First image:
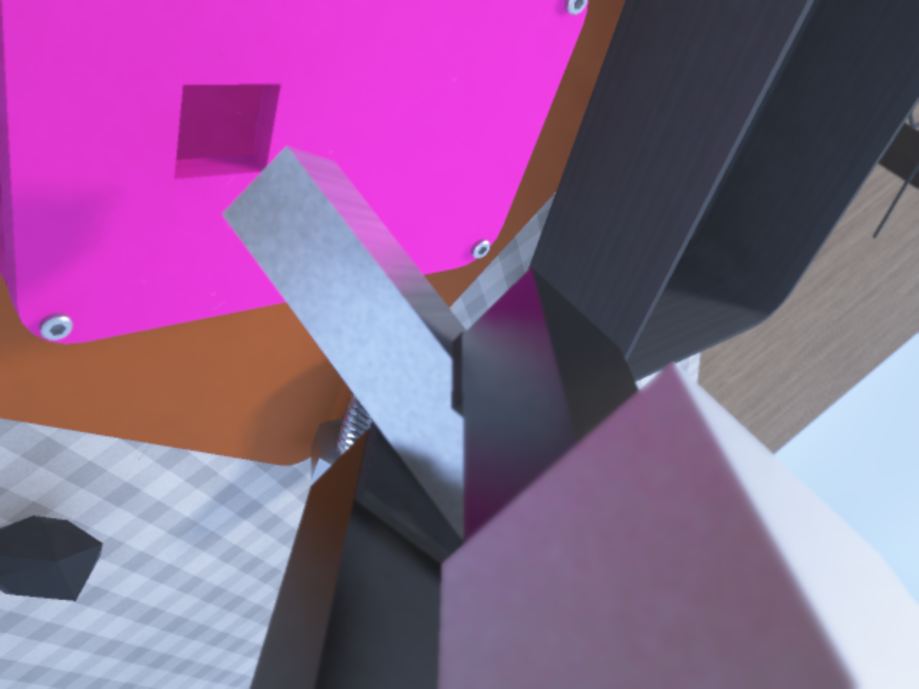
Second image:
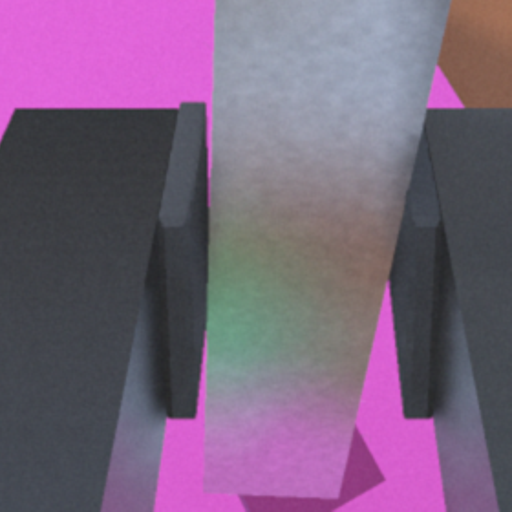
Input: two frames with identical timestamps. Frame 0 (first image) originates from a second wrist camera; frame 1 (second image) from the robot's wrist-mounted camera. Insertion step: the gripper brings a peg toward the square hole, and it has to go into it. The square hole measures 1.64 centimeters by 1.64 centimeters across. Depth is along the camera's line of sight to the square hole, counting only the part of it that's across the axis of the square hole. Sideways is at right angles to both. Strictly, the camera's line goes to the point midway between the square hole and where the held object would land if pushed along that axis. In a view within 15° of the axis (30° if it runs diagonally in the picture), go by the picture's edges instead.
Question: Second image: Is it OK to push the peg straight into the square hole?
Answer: Not yet. Tilt the peg's back end 9.4° left and 17.8° down in the image, pivoting on its leading end. Twist it 29.0° counterclockwise, as seen from its back end. Move the peg 1 mm down in the image. Then guide it straight in.
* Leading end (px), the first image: (280, 186)
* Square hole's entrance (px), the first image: (227, 131)
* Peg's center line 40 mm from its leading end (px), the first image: (437, 393)
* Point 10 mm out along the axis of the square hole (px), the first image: (255, 164)
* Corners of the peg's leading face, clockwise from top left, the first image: (286, 145), (335, 161), (275, 222), (221, 214)
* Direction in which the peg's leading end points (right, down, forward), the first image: [-0.60, -0.78, 0.17]
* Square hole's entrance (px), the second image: (293, 452)
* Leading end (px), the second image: (272, 431)
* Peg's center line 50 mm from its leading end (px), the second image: (302, 175)
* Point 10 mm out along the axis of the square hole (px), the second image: (283, 444)
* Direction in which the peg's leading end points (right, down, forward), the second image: [-0.06, 0.62, 0.78]
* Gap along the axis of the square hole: 17 mm
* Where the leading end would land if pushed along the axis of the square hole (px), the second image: (289, 446)
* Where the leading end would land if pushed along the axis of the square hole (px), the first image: (232, 131)
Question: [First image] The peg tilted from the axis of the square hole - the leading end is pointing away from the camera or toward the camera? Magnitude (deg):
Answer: Toward, 20.0°
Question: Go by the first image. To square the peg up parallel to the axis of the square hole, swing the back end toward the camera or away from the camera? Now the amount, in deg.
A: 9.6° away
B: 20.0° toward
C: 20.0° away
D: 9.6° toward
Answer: B
